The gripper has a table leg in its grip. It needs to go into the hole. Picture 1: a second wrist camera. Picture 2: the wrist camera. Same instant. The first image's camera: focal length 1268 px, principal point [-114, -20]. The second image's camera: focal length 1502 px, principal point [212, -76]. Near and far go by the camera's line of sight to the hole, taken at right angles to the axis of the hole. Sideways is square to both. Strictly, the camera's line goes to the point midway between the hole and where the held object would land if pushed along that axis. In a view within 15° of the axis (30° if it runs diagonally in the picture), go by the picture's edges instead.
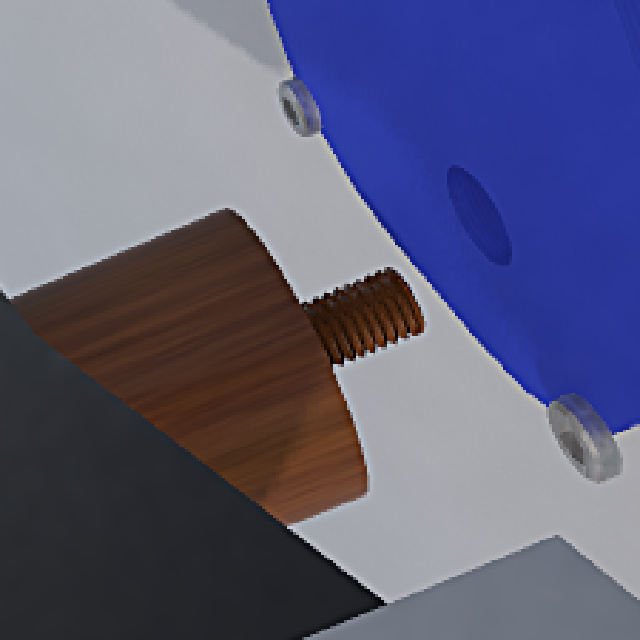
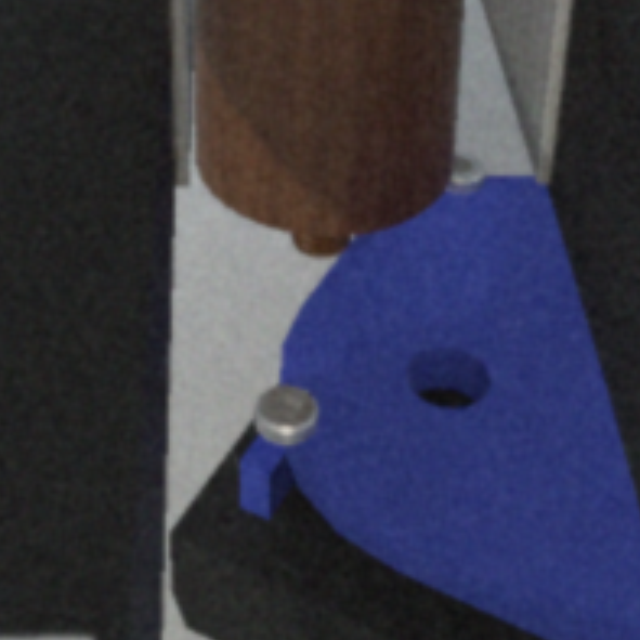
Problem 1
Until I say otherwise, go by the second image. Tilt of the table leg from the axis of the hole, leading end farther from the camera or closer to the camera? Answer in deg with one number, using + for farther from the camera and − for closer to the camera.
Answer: 0

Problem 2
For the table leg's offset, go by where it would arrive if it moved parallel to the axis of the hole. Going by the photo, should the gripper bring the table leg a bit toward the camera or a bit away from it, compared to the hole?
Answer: A bit toward the camera, 15.1 mm.

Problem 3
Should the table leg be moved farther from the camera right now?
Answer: No

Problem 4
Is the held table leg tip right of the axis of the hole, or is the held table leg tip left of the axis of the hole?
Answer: left

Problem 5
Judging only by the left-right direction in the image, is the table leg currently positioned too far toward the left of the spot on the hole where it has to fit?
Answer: Yes
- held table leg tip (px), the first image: [406, 299]
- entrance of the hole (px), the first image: [478, 215]
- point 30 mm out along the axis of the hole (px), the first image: [84, 376]
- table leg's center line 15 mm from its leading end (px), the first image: [240, 366]
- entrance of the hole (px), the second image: [447, 377]
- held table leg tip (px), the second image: [320, 240]
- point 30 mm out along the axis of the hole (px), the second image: [471, 100]
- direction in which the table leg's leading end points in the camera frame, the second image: [0.01, 0.88, 0.47]
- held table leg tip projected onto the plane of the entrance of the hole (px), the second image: [320, 254]
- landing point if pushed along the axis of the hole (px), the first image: [425, 291]

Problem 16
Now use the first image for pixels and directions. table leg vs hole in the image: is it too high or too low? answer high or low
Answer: low

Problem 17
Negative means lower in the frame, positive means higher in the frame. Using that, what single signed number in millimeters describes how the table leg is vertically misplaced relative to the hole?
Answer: -3.6 mm
